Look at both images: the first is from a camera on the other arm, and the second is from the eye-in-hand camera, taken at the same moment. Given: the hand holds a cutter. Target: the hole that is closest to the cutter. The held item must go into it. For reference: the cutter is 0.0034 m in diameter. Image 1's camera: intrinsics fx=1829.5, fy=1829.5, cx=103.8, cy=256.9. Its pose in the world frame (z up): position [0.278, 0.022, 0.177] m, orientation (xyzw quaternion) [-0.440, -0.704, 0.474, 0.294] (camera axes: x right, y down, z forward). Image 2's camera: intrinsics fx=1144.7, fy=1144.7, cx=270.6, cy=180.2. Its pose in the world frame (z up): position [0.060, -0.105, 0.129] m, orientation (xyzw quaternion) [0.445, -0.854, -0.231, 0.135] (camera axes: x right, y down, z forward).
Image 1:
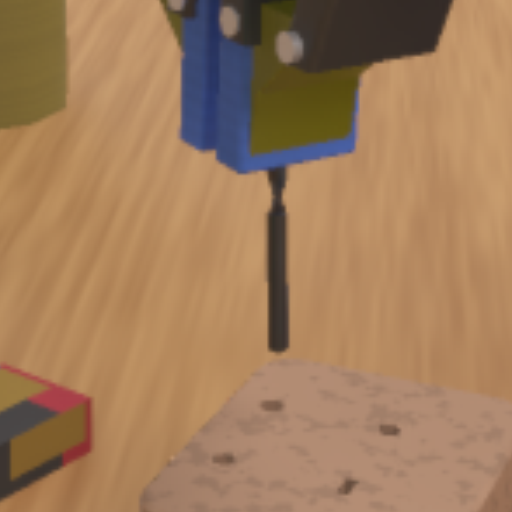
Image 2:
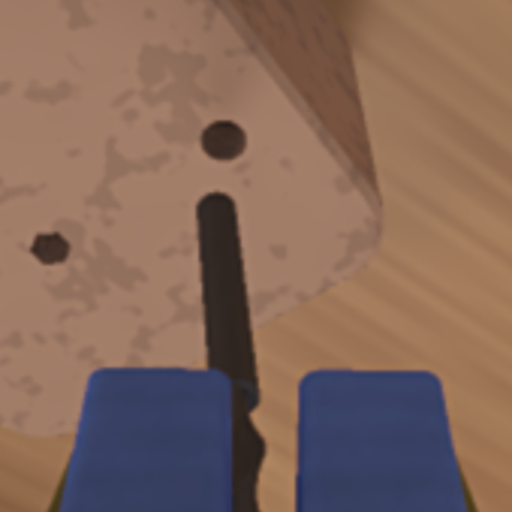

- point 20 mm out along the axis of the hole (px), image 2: (220, 268)
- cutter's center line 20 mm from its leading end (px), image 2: (231, 363)
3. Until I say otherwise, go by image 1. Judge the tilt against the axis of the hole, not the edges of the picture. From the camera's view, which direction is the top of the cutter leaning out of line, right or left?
Left
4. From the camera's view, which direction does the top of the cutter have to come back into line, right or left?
Right
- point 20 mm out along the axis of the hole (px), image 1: (275, 296)
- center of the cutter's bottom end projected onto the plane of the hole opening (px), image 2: (217, 145)
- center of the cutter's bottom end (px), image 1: (278, 349)
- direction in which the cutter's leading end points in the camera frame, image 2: [-0.09, -0.52, 0.85]
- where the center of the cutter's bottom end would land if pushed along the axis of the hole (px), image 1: (276, 406)
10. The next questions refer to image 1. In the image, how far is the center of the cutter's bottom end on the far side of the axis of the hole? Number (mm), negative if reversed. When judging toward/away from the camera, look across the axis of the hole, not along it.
0
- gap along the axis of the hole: 10 mm
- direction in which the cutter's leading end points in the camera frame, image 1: [0.04, 0.95, 0.32]
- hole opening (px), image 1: (271, 405)
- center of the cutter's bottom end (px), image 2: (215, 207)
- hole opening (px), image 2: (223, 141)
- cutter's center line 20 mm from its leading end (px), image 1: (277, 234)
